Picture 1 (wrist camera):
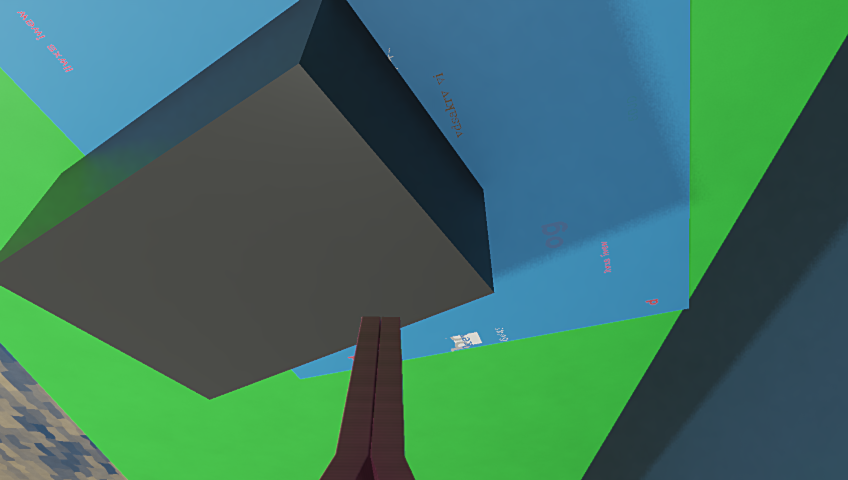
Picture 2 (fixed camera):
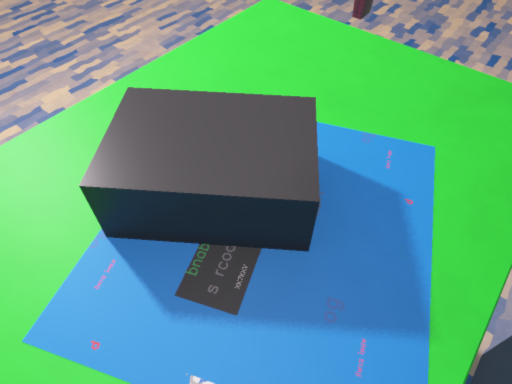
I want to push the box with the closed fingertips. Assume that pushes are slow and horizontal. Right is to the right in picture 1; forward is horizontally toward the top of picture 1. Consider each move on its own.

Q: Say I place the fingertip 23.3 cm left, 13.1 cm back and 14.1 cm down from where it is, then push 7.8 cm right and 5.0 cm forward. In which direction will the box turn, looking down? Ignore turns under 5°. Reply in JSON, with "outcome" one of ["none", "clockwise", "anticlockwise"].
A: {"outcome": "clockwise"}

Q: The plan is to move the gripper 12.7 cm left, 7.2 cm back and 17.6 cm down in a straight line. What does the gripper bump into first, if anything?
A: The box

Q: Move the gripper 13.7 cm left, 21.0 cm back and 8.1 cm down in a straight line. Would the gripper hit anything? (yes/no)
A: no

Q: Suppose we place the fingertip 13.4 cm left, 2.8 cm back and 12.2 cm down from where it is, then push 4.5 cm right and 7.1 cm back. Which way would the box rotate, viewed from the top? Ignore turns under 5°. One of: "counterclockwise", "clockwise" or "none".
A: none

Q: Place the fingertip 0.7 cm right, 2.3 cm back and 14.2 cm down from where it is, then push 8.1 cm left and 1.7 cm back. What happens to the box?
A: It slides, and turns counterclockwise by about 20° (seen from above).
